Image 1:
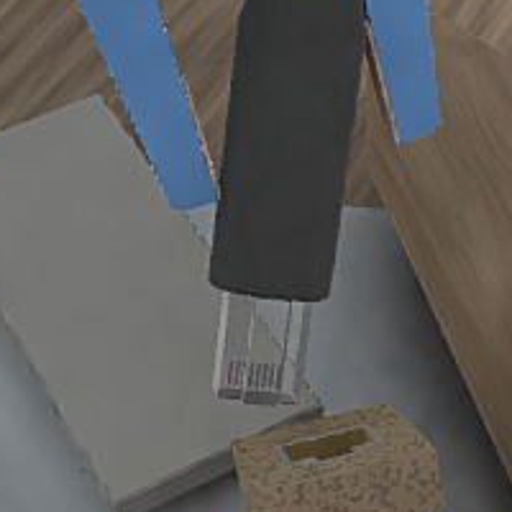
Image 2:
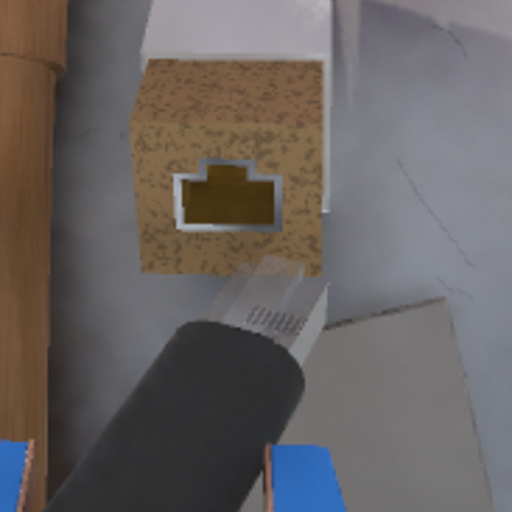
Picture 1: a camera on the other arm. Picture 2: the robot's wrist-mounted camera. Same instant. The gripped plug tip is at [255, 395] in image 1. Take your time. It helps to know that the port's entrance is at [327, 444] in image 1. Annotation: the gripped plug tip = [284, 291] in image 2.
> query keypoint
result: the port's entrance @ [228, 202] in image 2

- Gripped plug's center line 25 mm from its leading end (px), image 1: [278, 219]
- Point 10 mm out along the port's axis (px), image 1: [314, 376]
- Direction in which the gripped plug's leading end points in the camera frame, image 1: [-0.14, 0.95, 0.27]
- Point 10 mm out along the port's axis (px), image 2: [221, 248]
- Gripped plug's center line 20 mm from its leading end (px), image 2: [221, 391]
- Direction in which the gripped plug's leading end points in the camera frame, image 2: [0.41, -0.38, 0.83]
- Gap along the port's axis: 0.64 cm
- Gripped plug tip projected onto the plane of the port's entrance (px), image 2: [286, 261]
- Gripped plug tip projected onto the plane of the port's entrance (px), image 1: [264, 438]

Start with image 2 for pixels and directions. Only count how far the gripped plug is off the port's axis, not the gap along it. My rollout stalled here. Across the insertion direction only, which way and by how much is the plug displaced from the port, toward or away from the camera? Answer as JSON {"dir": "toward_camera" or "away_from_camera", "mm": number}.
{"dir": "away_from_camera", "mm": 8.5}

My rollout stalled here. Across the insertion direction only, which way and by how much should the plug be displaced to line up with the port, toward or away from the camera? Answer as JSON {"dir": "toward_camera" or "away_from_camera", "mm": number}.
{"dir": "toward_camera", "mm": 8.5}

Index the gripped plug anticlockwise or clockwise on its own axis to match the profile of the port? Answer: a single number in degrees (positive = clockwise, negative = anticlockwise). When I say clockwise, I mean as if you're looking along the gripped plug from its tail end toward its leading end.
-2

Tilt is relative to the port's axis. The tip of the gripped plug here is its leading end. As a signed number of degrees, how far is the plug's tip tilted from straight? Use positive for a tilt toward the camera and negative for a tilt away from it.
+2°

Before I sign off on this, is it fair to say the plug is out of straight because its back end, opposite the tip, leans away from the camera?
Yes
